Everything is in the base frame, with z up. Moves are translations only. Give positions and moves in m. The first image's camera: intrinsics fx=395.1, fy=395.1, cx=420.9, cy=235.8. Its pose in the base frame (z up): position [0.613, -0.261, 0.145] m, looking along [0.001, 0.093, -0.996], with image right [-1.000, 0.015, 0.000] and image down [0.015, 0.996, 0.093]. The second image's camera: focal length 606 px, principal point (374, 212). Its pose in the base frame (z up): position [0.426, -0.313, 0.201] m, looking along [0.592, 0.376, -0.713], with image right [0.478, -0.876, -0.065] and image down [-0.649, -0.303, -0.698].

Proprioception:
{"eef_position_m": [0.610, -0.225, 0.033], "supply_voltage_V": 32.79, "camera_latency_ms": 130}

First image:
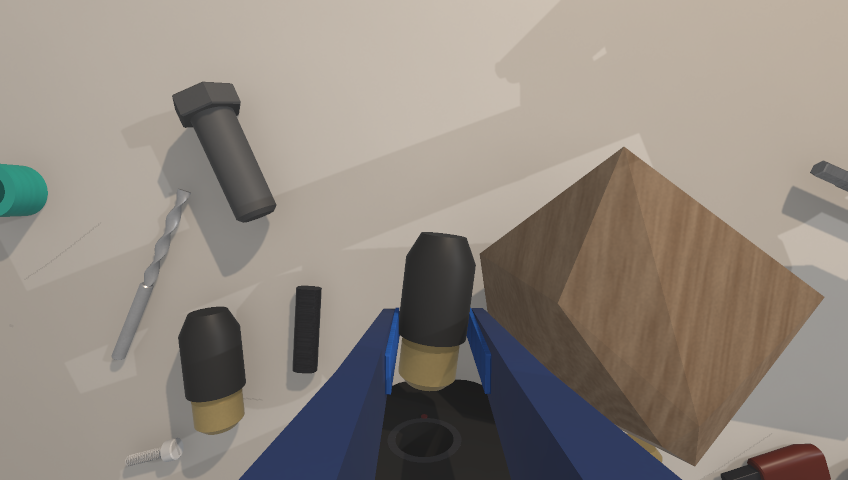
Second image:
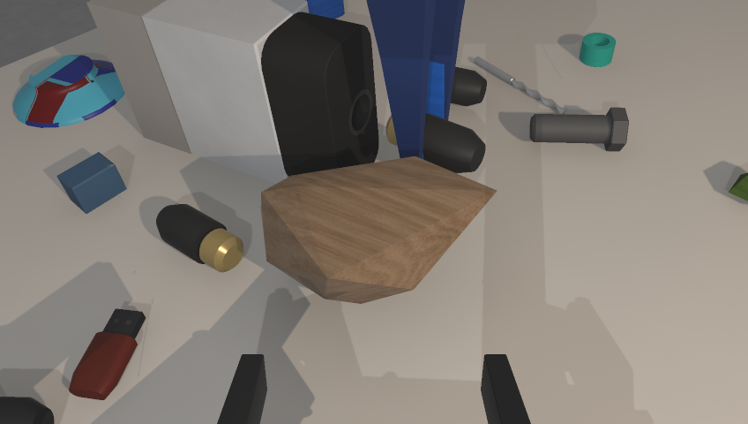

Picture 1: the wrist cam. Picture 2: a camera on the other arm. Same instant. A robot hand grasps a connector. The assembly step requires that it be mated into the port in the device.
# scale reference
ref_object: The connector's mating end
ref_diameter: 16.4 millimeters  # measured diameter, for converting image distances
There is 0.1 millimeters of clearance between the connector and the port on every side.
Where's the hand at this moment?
[0.610, -0.225, 0.033]
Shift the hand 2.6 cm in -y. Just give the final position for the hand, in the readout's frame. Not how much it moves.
[0.610, -0.251, 0.033]
